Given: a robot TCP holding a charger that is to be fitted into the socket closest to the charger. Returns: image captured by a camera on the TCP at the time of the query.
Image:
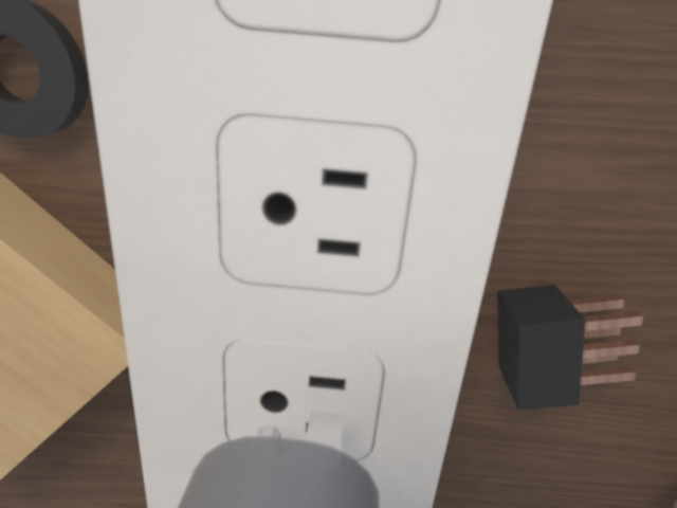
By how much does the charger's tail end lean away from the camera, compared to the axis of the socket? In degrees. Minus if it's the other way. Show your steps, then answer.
If it were straight, the charger would be seen about 46° from end-on
It's seen about 46° from end-on
Its tail end leans 46 - 46 = 0°
=> 0
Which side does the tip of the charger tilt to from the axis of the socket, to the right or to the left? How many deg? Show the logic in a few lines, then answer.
Tip at (298, 435)
10 mm back along its center line: (290, 478)
If it were straight, that would be at (291, 479)
The difference has a component of 1.0 px to the left
At about 5.63 px/mm, that's 1.0 / 5.63 = 0.2 mm
Its tail end leans asin(0.2 / 10) = 1° that way, so its tip points to the right
=> right, 1 degree
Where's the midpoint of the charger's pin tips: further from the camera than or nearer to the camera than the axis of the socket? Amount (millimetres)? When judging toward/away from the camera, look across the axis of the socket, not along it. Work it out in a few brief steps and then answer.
Tip at (298, 435), socket at (301, 404)
Gap along the axis ≈ 8.0 mm
Pushed straight in, it lands at (303, 407)
Its miss has a component of 2.2 px further from the camera
Scale that way ≈ 3.62 px/mm
Offset = 2.2 / 3.62 = 0.6 mm
=> further, 0.6 mm
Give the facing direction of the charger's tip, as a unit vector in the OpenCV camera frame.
[0.06, -0.38, 0.92]
